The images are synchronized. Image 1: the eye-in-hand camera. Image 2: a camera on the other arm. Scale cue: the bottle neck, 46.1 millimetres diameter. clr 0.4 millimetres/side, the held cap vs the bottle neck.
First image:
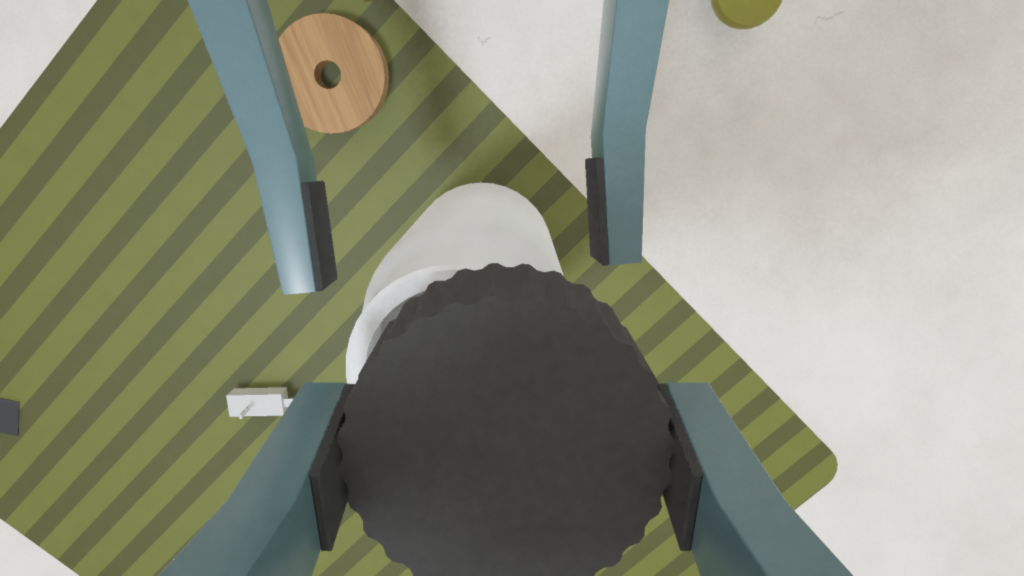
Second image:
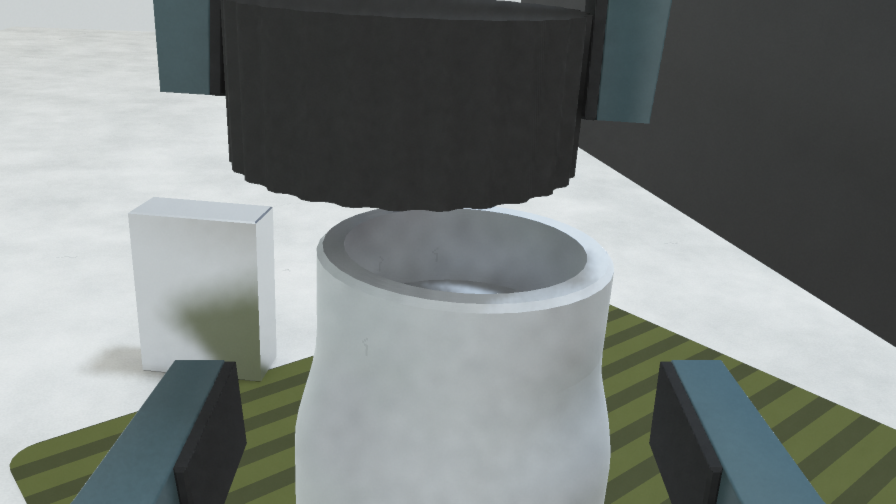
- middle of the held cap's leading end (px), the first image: [506, 397]
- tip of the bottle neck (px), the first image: [457, 375]
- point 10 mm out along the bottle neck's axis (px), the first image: [453, 396]
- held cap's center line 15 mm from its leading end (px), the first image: [506, 436]
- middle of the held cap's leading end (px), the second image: [404, 158]
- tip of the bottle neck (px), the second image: [465, 244]
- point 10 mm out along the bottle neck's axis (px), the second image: [469, 183]
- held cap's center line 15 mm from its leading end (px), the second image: [407, 55]
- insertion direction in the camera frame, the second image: [-0.06, 0.93, 0.35]
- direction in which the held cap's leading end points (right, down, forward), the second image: [-0.05, 0.93, 0.36]
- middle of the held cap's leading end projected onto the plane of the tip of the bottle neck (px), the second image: [401, 242]
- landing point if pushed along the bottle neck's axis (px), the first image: [506, 369]

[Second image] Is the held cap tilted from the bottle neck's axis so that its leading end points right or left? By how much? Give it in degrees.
0°

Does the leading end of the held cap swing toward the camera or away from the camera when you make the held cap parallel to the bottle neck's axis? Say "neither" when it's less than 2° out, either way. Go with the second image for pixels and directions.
neither

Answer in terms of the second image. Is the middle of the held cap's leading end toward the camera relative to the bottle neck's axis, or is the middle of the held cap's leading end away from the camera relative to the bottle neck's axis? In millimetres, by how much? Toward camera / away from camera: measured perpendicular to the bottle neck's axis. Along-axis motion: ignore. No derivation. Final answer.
0.5 mm toward

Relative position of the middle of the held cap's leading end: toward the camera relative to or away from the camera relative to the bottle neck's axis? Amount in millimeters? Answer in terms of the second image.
0.5 mm toward

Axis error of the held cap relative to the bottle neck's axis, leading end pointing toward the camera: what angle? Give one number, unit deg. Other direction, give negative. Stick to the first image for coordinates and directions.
-1

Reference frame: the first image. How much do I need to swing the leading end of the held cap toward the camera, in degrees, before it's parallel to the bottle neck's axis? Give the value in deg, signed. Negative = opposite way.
+1
